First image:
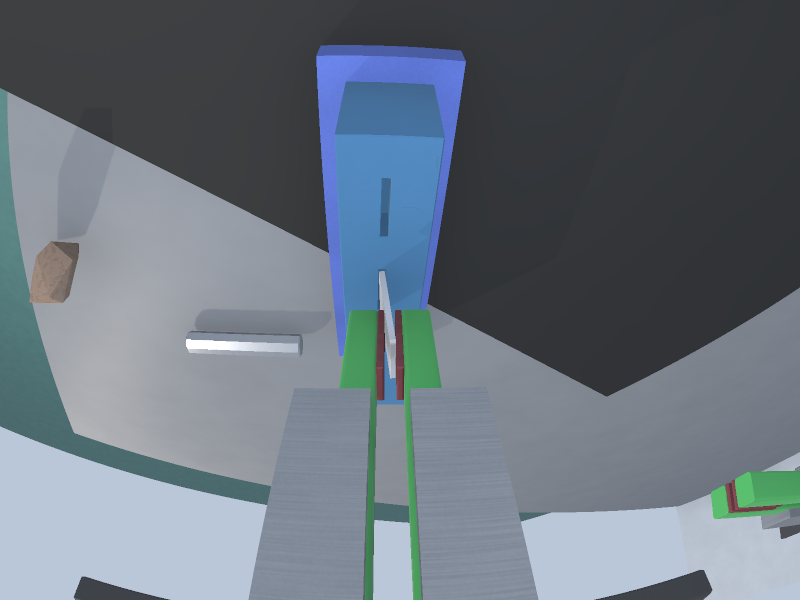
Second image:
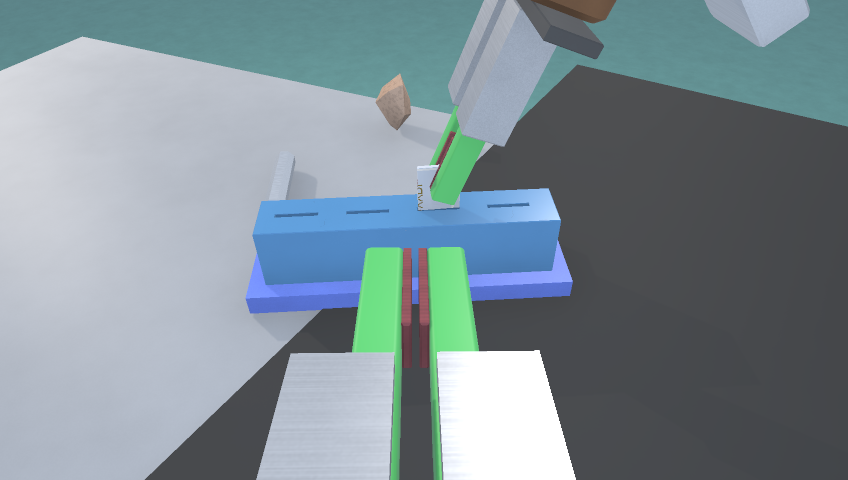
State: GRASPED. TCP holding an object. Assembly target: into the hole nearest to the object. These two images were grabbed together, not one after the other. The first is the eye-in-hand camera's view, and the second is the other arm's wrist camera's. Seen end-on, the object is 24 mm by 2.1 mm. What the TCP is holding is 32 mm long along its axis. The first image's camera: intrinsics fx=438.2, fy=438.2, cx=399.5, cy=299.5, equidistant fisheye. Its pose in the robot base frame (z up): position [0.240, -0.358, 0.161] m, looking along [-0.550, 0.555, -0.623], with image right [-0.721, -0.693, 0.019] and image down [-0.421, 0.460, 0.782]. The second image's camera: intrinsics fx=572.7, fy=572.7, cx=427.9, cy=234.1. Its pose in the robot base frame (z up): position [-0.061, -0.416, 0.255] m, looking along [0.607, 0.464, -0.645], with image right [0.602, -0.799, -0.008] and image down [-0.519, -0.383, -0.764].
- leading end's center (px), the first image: (382, 291)
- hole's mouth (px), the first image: (382, 290)
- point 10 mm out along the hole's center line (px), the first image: (381, 311)
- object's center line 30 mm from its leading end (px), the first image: (392, 357)
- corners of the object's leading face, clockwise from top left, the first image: (378, 271), (384, 270), (385, 309), (380, 310)
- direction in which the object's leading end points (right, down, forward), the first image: [-0.14, -0.78, 0.61]
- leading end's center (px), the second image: (438, 207)
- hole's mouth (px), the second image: (438, 208)
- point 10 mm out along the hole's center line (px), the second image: (438, 194)
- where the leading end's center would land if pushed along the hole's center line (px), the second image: (438, 208)
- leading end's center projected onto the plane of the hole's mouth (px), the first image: (382, 290)
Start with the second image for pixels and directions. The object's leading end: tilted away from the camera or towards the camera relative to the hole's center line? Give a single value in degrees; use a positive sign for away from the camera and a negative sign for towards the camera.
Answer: 7
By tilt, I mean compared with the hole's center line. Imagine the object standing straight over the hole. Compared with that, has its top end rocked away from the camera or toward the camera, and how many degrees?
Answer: Toward the camera, 7 degrees.
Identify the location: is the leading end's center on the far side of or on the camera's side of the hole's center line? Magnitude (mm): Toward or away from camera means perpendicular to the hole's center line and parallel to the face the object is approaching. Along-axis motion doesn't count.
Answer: 0.0 mm
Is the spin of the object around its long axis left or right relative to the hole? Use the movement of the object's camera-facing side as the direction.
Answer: right
